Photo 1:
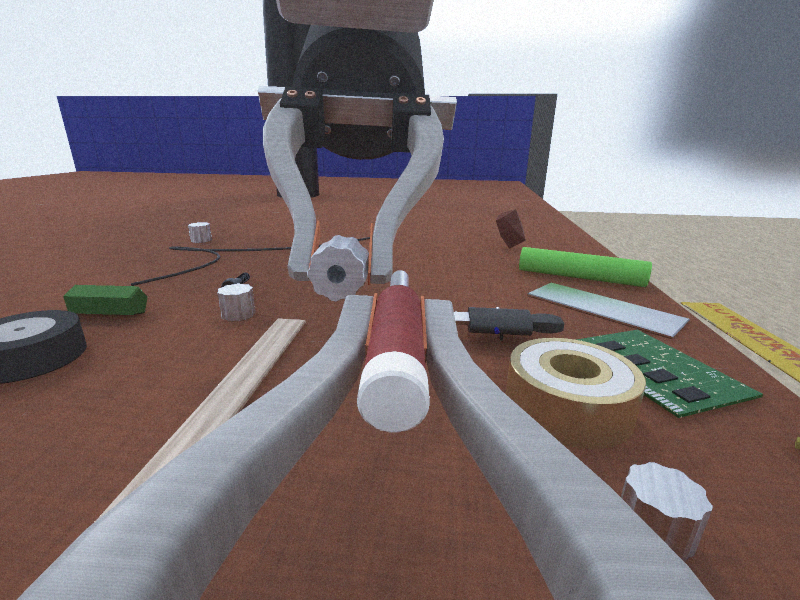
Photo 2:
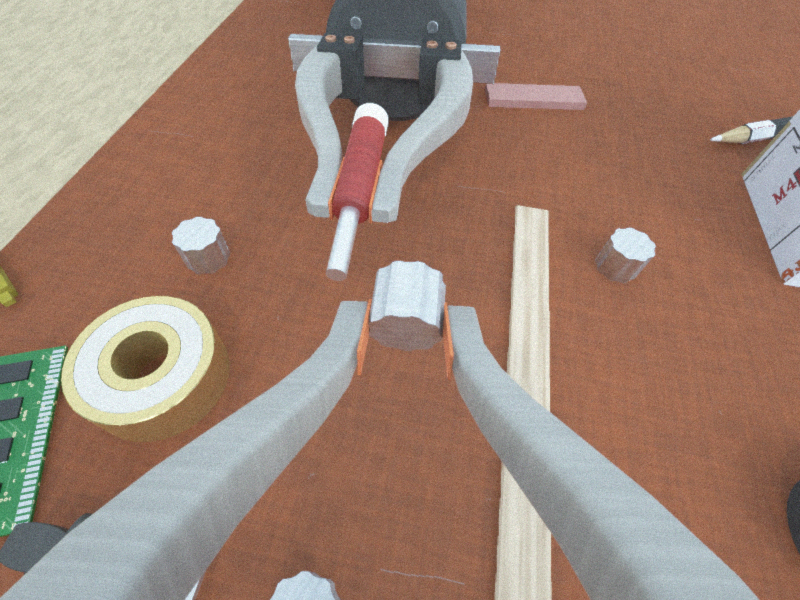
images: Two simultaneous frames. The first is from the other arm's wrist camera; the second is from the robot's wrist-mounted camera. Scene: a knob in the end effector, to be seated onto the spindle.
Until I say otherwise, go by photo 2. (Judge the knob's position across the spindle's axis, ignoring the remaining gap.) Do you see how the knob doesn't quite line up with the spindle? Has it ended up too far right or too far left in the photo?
It's ended up too far right.
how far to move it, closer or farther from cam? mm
farther, 3.2 mm
